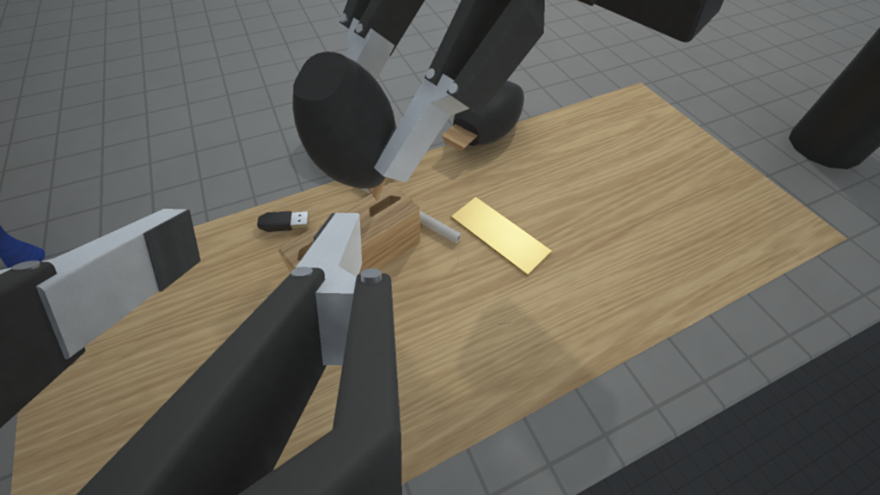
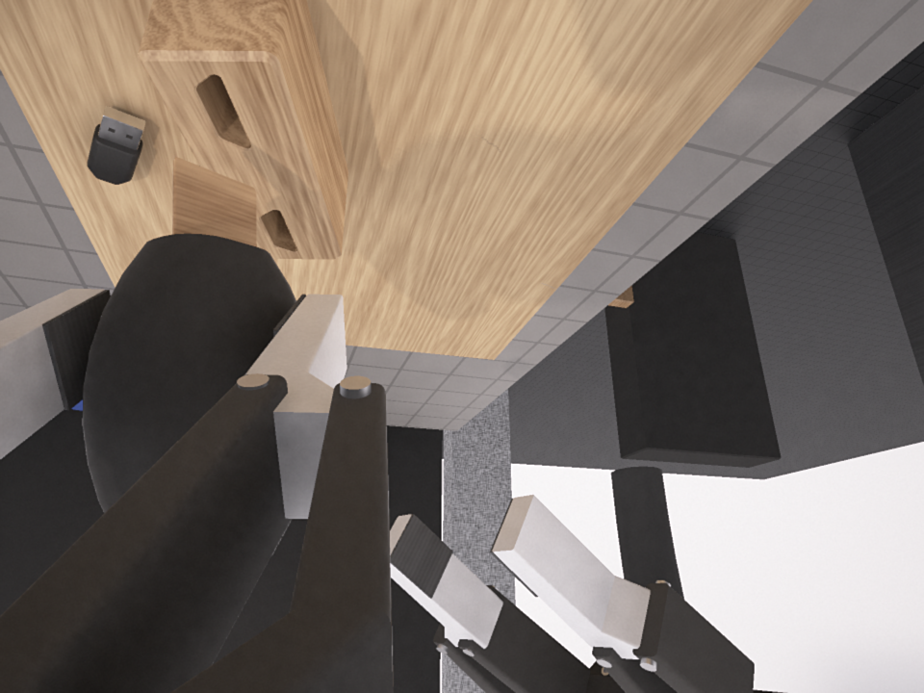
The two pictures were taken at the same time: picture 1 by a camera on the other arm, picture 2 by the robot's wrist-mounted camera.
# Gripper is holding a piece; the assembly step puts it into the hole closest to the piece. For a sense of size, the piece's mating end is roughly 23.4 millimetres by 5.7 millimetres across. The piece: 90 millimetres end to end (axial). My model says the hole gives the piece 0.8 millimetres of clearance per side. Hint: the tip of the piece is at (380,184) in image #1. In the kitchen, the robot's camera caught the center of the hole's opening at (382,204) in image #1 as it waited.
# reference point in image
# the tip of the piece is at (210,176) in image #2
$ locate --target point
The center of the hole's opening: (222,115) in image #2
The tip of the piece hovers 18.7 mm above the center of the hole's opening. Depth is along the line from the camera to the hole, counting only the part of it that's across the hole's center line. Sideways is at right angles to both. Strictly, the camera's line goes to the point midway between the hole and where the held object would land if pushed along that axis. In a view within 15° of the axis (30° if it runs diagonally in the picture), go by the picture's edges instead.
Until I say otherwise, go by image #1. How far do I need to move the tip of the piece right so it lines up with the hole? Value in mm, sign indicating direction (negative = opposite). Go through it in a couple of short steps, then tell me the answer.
Tip at (380,184), hole at (382,204)
Gap along the axis ≈ 18.7 mm
Pushed straight in, it lands at (382,204)
Its miss has a component of 0.0 px left
Scale that way ≈ 1.51 px/mm
Offset = 0.0 / 1.51 = 0.0 mm
=> 0.0
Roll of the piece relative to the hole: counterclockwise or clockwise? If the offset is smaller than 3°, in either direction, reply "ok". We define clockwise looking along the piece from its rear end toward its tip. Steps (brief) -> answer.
Across its tip, its midline runs from (374,199) to (386,170)
Matched to the hole, that would run from (367,195) to (393,173)
So it's rolled about 30° counterclockwise
=> Counterclockwise
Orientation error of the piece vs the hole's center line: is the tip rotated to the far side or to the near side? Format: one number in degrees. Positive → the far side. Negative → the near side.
11
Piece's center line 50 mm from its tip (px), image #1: (352,134)
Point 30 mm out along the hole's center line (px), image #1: (378,171)
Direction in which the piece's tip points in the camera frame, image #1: [0.16, 0.38, 0.91]
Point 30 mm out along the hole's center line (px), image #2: (203,215)
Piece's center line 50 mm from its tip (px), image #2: (210,383)
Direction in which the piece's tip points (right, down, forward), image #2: [-0.05, -0.99, 0.12]
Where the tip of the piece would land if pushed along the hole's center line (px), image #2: (222,115)
